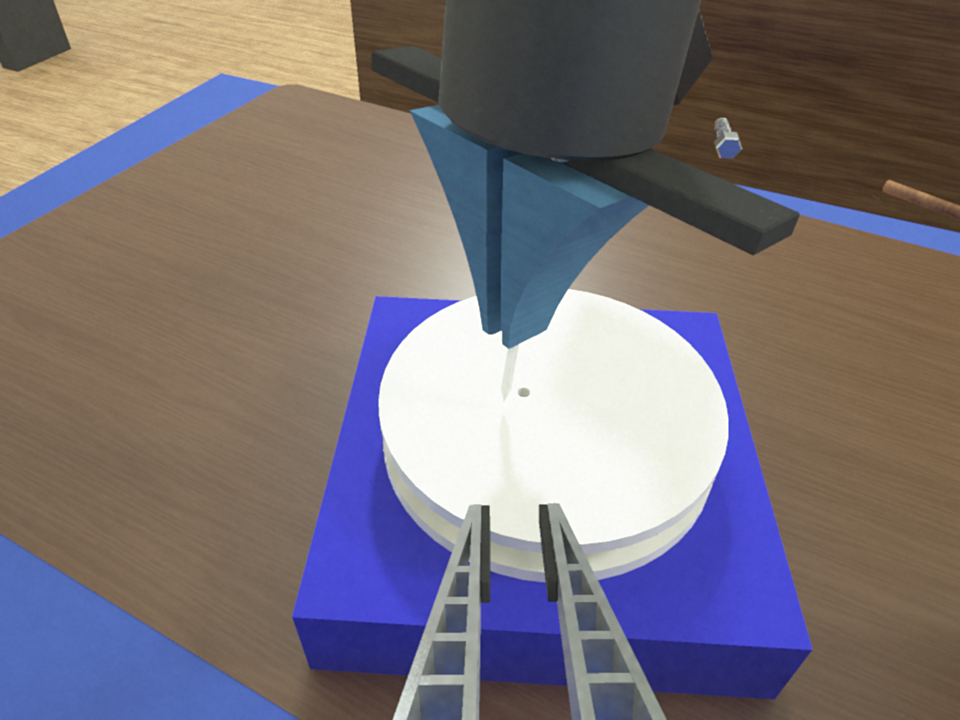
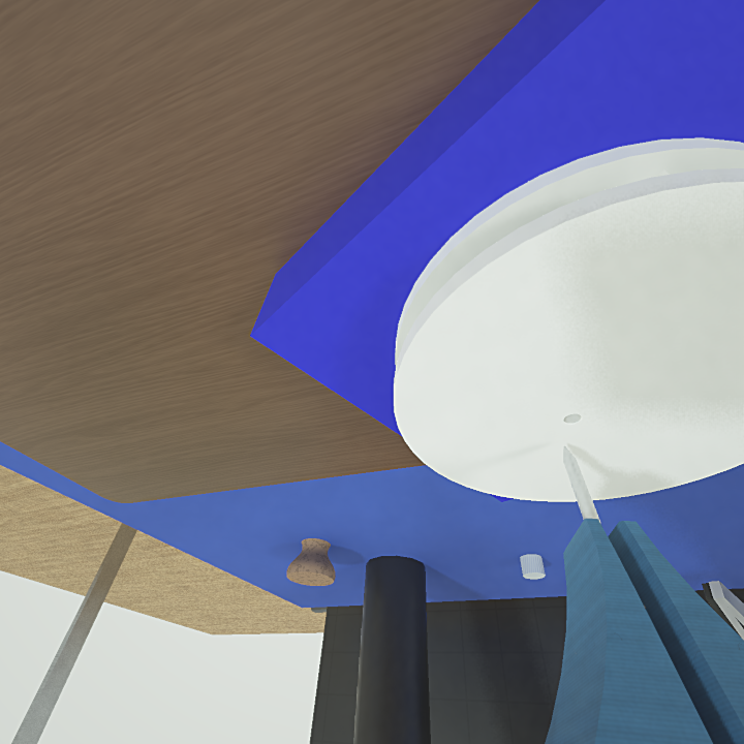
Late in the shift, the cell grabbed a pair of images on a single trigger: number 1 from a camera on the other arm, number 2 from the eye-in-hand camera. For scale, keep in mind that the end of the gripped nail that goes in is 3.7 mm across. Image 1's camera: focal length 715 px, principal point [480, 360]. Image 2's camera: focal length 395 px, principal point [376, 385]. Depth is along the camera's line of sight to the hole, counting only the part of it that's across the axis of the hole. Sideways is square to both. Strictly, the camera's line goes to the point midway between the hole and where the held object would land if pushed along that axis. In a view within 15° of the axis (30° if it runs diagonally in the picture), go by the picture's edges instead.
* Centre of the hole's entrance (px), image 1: [523, 392]
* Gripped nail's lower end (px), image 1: [503, 401]
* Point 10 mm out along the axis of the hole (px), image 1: [525, 371]
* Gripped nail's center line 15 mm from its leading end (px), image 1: [509, 366]
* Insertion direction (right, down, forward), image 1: [-0.02, 0.72, 0.69]
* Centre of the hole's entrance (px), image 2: [572, 419]
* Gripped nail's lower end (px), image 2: [564, 446]
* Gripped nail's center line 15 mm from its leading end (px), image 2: [579, 487]
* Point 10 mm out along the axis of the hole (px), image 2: [582, 448]
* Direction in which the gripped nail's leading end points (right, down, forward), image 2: [0.08, -0.65, 0.76]
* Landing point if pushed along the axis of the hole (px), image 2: [562, 438]
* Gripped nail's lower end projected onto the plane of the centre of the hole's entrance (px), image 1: [503, 407]
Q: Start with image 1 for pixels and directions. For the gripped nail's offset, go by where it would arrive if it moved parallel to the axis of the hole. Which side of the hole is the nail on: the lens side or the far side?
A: the lens side
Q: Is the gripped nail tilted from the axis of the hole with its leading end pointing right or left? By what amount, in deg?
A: 5° left
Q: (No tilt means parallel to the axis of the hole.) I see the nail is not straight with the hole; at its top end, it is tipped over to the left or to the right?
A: It is tipped to the right.
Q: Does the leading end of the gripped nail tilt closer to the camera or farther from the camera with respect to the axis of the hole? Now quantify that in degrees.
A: 6° closer
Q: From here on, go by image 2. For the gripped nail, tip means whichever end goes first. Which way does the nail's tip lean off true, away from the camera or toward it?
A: Away
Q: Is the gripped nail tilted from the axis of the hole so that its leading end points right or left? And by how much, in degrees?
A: 3° left
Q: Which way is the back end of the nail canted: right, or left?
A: It's canted right.
